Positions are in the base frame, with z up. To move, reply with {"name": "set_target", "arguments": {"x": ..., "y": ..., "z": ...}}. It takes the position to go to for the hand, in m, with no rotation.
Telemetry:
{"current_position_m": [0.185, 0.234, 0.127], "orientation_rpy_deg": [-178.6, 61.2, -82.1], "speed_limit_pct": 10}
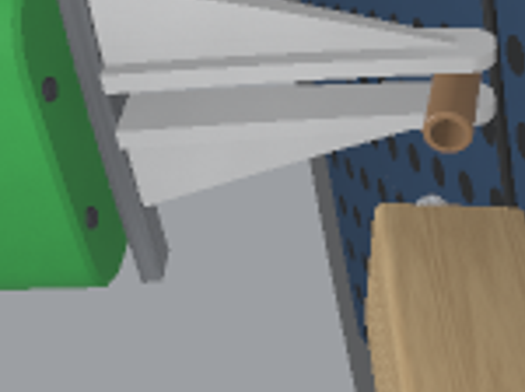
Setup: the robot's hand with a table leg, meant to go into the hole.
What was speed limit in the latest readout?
10%

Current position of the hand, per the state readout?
[0.185, 0.234, 0.127]

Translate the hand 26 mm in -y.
{"name": "set_target", "arguments": {"x": 0.185, "y": 0.208, "z": 0.127}}
